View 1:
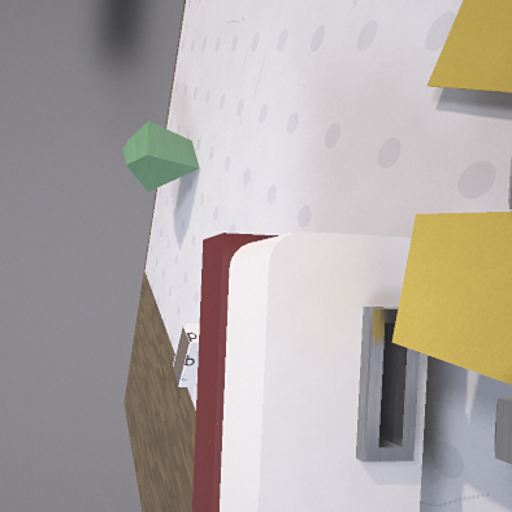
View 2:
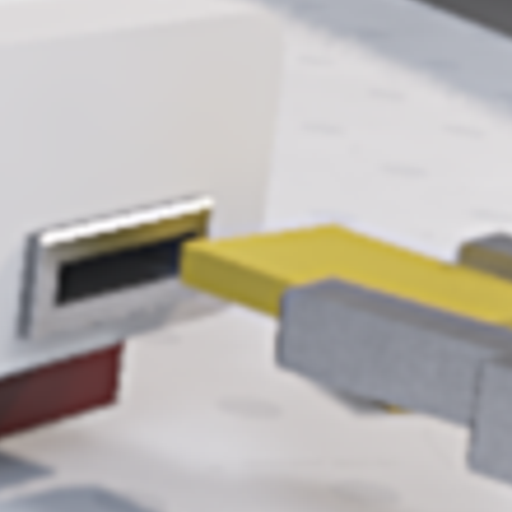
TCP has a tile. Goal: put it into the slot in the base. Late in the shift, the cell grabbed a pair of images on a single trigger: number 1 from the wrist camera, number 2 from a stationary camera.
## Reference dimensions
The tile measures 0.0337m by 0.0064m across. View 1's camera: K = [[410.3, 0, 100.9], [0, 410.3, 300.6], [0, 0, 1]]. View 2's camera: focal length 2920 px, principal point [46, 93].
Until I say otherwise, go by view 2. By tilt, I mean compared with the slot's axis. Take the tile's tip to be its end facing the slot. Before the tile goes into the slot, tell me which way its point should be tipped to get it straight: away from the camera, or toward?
Toward

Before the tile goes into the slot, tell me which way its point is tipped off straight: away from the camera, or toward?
Away

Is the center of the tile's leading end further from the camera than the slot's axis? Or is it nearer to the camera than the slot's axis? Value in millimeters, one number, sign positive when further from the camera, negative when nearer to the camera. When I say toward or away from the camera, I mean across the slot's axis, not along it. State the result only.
27.6

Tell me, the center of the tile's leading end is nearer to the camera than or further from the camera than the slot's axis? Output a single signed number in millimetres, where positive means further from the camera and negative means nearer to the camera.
27.6

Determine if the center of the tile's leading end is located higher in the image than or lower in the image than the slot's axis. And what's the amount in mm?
higher, 8.0 mm

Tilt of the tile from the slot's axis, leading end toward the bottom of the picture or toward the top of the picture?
up

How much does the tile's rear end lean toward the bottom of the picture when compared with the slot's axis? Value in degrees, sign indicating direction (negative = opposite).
2.8
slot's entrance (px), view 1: [393, 385]
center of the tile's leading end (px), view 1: [414, 280]
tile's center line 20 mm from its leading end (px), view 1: [492, 292]
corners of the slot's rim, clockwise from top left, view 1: [385, 322], [408, 323], [402, 447], [378, 447]
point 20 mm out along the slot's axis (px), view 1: [465, 406]
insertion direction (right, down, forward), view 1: [-0.11, -0.03, 0.99]
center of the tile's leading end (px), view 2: [257, 251]
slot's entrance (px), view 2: [126, 268]
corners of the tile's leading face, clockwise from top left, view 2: [183, 242], [332, 221], [327, 260], [178, 283]
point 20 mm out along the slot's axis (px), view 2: [238, 302]
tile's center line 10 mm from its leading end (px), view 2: [305, 269]
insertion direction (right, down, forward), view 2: [-0.78, -0.21, 0.58]
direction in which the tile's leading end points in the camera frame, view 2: [-0.68, -0.22, 0.70]
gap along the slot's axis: 4.1 mm
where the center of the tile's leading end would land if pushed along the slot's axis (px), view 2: [235, 245]
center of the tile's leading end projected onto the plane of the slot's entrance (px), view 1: [401, 280]

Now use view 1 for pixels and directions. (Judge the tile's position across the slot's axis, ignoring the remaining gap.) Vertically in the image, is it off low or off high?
High

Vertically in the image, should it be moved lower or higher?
Lower
